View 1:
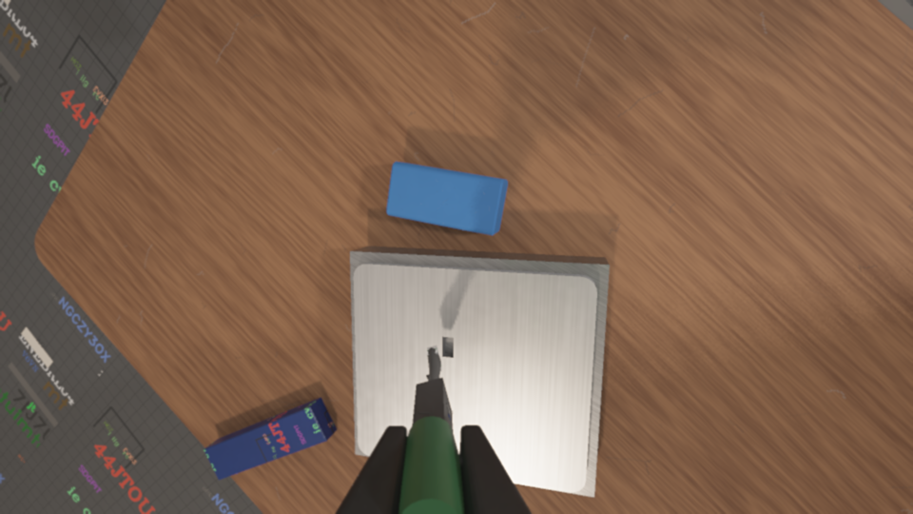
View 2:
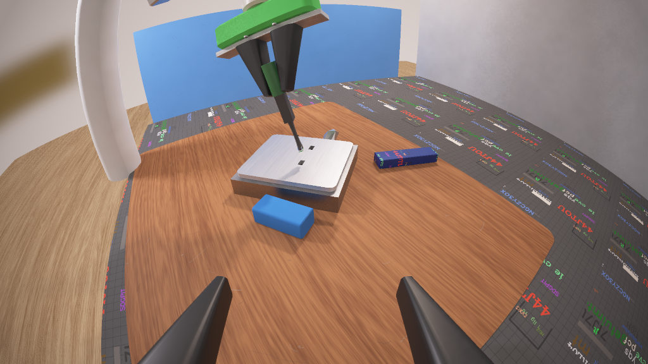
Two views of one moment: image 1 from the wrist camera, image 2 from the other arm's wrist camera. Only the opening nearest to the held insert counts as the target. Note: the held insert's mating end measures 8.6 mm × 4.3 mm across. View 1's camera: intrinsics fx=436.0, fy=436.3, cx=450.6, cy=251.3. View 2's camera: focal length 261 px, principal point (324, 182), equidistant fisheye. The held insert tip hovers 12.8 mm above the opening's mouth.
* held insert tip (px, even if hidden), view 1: (434, 355)
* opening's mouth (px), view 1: (447, 347)
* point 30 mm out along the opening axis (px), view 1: (428, 374)
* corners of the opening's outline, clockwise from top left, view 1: (442, 336), (453, 337), (453, 358), (442, 356)
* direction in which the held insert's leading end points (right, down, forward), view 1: [-0.03, -0.15, 0.99]
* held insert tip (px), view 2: (302, 153)
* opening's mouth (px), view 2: (301, 162)
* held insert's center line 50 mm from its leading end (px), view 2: (286, 110)
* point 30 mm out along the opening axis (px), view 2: (299, 138)
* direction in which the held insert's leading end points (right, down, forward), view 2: [0.30, 0.82, 0.49]
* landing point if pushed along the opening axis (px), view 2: (303, 163)
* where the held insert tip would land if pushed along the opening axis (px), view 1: (442, 344)
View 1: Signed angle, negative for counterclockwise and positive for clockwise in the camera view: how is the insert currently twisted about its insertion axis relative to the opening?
-15°
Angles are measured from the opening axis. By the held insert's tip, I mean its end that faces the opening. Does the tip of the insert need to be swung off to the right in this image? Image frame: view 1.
Yes.
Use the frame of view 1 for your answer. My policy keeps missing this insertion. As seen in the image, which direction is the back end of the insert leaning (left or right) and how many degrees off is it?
Right, 17 degrees
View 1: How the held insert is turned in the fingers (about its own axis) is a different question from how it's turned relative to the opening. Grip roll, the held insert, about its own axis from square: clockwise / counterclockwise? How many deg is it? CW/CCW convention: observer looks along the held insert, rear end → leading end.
counterclockwise, 15°
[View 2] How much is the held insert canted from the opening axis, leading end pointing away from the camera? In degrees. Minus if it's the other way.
-6
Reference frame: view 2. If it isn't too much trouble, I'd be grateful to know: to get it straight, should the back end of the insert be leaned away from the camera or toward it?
Toward
